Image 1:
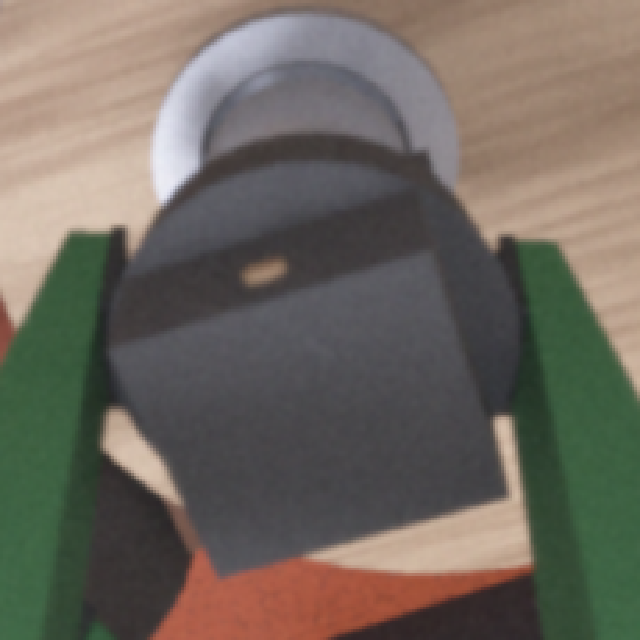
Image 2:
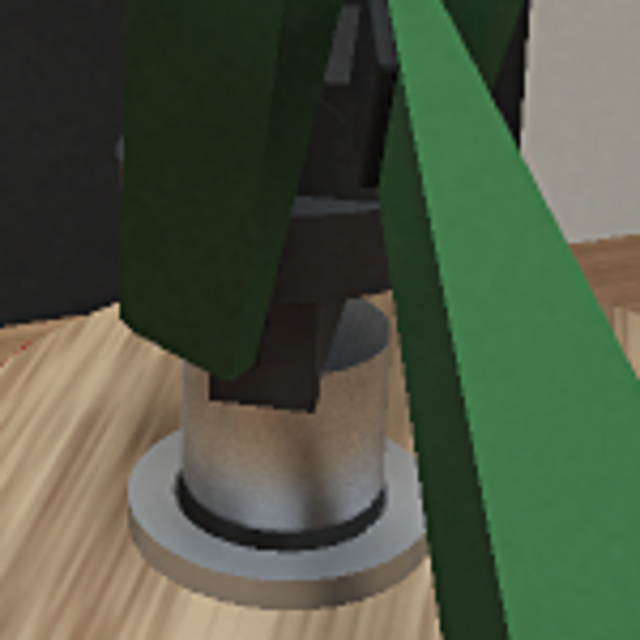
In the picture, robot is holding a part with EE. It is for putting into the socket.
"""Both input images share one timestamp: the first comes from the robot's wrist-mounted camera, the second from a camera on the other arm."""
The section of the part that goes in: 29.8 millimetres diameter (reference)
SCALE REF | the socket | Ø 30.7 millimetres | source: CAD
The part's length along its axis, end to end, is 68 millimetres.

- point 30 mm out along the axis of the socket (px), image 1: [309, 255]

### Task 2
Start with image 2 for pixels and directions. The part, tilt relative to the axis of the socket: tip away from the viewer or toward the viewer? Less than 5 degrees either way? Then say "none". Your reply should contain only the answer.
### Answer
none
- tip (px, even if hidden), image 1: [306, 171]
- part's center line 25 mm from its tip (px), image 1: [309, 246]
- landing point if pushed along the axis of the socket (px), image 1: [306, 166]
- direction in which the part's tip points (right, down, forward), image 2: [0.00, 0.94, 0.34]

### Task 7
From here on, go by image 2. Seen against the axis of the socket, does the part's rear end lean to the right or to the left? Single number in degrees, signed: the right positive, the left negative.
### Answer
0.3
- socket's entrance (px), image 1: [306, 165]
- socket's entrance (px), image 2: [280, 488]
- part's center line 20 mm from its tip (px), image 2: [285, 357]
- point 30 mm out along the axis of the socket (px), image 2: [284, 306]
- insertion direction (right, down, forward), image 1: [-0.01, -0.51, 0.86]
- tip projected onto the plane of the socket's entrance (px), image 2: [282, 488]
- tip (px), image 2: [282, 477]
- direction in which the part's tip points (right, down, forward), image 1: [-0.01, -0.52, 0.86]
